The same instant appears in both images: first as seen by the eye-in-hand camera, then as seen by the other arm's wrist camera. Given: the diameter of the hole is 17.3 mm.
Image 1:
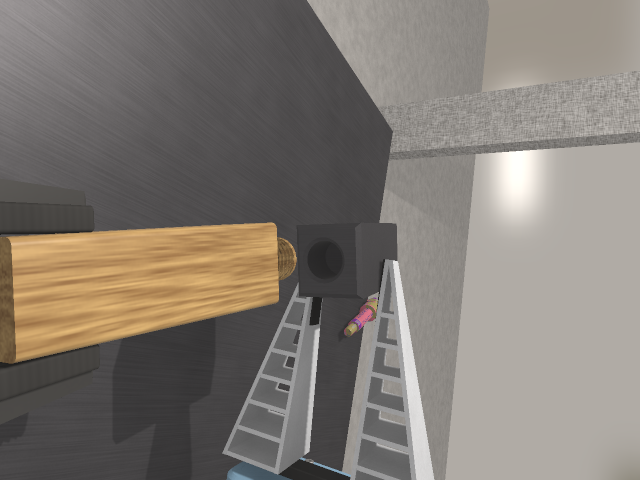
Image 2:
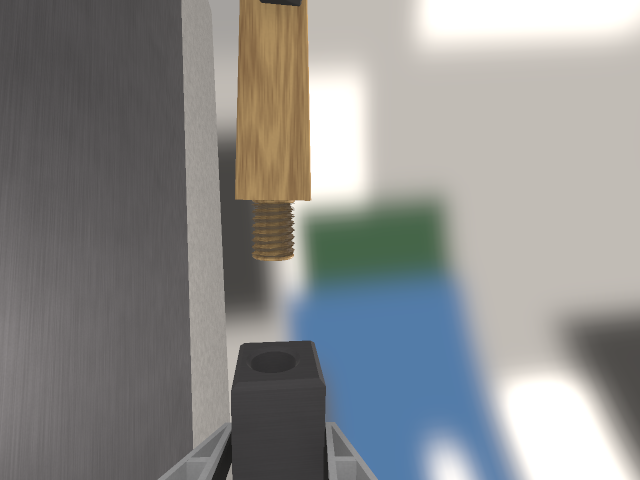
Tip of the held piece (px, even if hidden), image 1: [278, 258]
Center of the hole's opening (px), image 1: [323, 260]
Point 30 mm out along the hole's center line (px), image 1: [290, 266]
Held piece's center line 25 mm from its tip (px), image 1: [237, 263]
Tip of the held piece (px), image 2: [273, 256]
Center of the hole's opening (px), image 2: [273, 358]
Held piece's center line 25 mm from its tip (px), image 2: [273, 188]
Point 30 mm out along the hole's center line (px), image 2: [273, 281]
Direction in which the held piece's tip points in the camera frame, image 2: [-0.02, 0.99, 0.15]
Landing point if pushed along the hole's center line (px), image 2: [273, 354]
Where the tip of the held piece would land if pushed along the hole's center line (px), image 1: [322, 252]
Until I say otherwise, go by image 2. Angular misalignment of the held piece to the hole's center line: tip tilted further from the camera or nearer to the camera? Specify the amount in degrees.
0.0 degrees
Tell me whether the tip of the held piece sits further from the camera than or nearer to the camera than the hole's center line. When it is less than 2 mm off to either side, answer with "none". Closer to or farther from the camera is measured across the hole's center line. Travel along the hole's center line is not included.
Further
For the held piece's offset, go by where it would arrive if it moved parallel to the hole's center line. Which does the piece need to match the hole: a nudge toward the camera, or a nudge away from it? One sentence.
It needs a nudge toward the camera.
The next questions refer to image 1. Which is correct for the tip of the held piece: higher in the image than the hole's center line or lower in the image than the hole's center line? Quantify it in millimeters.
3.4 mm higher
